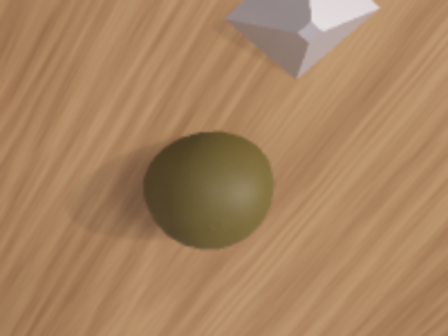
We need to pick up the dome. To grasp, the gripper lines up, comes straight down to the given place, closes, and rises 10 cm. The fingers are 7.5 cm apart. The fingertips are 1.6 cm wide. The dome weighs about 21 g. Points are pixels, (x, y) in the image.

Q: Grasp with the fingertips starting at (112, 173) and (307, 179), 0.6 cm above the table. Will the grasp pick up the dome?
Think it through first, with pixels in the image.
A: Way in: clear.
The fingers overlap it by 2.0 cm from their tips.
Width at the pads: 4.8 cm
Once gripped, the pads press on it about 15° from head-on.
Weight: about 21 g
Center of mass: (210, 200), 0.9 cm horizontally from the middle of where it's gripped
The pads can hold that.
Answer: Yes.
